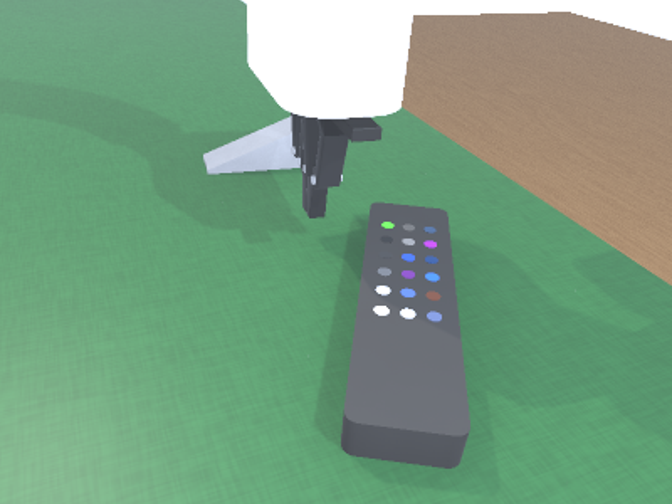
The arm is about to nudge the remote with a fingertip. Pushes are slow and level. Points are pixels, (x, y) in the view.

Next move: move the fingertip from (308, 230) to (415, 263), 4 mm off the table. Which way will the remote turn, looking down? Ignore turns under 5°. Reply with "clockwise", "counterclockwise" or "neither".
clockwise
